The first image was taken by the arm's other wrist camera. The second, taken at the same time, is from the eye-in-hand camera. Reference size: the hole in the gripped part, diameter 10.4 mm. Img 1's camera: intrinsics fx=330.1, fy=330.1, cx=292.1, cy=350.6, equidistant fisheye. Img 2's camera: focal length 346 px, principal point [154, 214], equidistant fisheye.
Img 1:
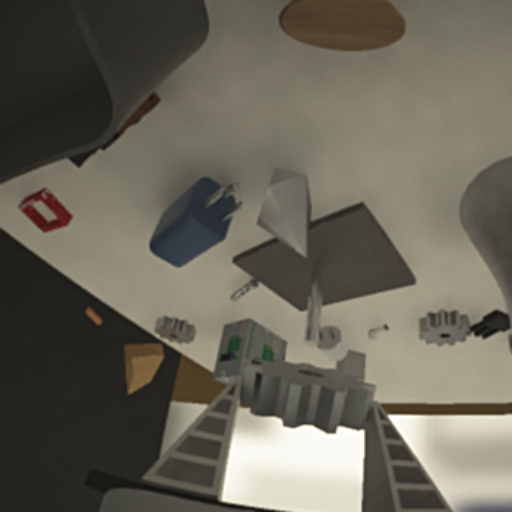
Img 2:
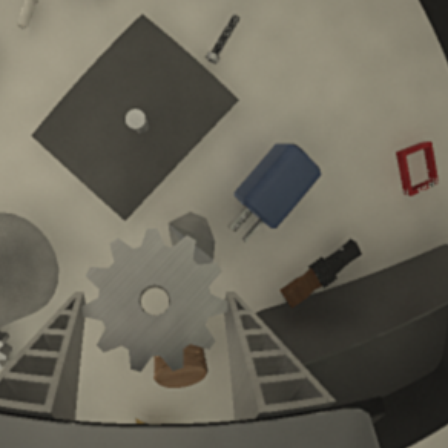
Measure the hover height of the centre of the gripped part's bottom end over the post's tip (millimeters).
41.2

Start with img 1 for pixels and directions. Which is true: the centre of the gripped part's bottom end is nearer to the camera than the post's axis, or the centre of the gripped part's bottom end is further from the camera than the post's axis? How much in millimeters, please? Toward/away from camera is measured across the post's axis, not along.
69.8 mm nearer

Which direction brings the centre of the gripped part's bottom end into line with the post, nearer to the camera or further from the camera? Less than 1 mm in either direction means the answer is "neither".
Further

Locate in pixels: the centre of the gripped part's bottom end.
[311, 373]

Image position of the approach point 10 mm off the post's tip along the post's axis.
[308, 358]

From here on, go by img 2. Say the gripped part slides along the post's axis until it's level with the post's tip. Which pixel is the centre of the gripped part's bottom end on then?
[155, 264]

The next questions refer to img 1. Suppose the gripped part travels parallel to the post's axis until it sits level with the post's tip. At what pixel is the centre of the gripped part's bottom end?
[321, 281]

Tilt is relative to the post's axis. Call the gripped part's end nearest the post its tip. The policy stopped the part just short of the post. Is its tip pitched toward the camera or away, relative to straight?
Its tip is pitched toward the camera.

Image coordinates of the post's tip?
[310, 343]

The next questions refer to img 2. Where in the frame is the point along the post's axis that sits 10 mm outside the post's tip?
[133, 117]

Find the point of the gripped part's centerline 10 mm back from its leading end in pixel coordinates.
[154, 300]

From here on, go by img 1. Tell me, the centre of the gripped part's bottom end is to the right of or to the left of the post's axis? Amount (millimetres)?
2.1 mm right

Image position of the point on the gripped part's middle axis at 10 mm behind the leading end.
[306, 398]

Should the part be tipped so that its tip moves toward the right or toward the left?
Its tip should move toward the left.

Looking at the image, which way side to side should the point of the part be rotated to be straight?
Left

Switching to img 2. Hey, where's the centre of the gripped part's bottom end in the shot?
[155, 301]

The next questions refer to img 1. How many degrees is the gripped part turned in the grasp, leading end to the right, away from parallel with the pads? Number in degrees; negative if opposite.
-1

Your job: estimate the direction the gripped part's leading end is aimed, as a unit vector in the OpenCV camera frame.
[0.18, -0.98, -0.11]

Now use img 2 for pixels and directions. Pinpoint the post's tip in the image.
[135, 118]
